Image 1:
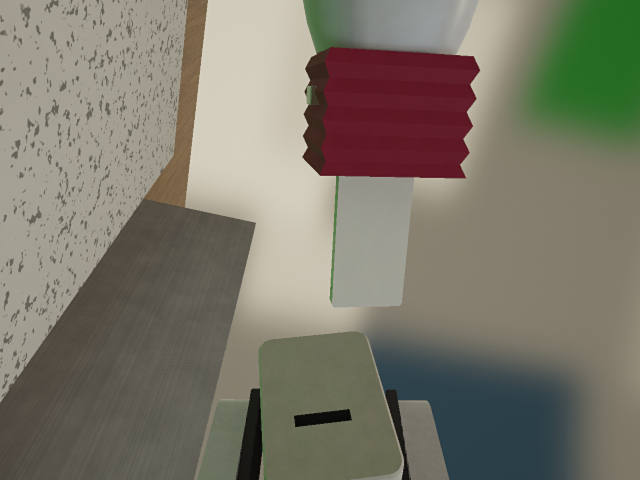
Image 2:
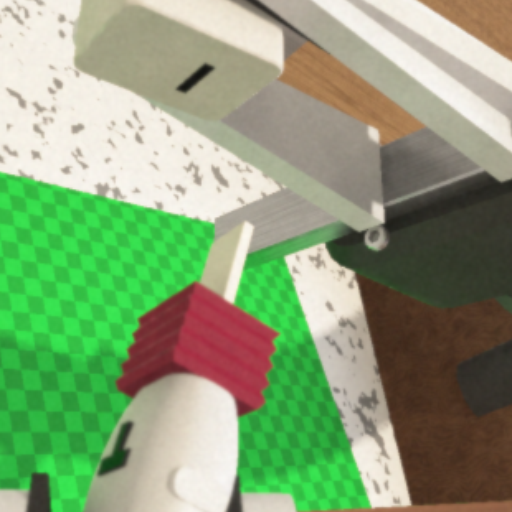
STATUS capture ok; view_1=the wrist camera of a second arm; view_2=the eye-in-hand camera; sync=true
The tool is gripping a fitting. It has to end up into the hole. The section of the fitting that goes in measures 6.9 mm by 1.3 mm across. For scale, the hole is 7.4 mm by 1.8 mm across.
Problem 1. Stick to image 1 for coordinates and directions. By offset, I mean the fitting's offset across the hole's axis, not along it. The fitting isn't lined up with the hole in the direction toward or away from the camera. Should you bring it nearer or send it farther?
Farther
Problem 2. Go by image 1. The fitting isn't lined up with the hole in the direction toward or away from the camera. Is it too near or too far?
Too near
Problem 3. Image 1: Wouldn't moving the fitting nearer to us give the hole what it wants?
No
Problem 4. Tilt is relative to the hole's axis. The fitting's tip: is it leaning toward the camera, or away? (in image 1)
toward
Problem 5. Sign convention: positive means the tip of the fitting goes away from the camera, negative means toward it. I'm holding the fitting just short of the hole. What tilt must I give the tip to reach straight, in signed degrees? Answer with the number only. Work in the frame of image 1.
18
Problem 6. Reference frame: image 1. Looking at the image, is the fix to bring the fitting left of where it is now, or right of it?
The fix is to bring it left.
